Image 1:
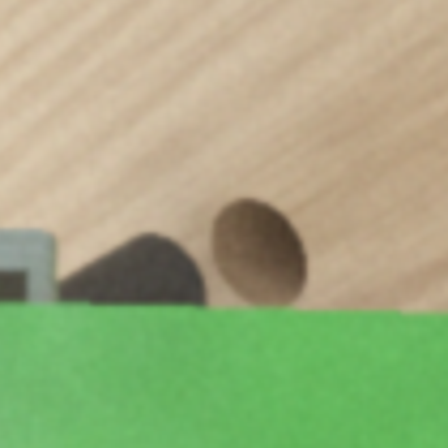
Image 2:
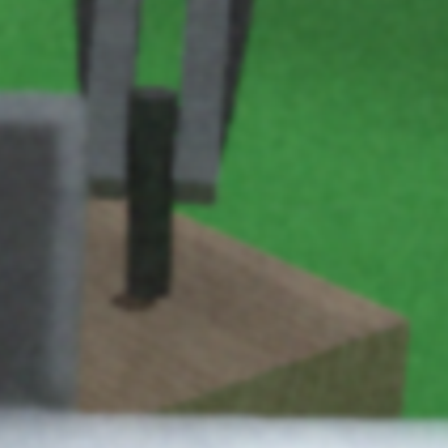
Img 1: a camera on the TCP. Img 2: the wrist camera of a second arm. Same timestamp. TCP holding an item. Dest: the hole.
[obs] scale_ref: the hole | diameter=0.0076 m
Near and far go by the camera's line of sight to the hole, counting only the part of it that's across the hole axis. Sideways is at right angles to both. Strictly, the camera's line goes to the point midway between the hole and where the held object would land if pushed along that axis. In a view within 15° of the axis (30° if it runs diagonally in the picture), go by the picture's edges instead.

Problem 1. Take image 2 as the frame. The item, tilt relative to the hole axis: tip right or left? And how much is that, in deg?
0°
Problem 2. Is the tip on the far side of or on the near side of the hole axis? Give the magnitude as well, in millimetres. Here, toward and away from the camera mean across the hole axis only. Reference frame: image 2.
near side, 4.9 mm
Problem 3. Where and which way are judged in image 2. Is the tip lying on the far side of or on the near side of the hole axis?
near side
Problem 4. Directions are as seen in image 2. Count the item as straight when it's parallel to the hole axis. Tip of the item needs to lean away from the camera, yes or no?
Yes
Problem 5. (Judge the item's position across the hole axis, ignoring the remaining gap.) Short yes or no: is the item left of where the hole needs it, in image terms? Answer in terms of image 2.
No
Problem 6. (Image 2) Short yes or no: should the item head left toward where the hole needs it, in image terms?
Yes
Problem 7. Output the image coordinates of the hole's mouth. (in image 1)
(258, 254)
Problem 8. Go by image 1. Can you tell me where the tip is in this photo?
(161, 286)
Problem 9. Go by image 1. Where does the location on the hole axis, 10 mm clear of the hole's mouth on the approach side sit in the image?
(162, 313)
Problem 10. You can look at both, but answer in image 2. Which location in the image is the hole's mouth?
(134, 301)
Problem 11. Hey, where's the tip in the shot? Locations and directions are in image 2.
(148, 291)
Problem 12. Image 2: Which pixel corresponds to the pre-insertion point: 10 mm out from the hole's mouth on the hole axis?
(135, 242)
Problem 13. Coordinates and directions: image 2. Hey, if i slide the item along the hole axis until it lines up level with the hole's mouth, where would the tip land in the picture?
(147, 314)
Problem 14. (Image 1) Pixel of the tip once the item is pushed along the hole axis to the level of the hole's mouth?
(197, 265)
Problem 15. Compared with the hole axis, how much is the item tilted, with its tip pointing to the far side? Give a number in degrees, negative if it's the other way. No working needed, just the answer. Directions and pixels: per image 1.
+2
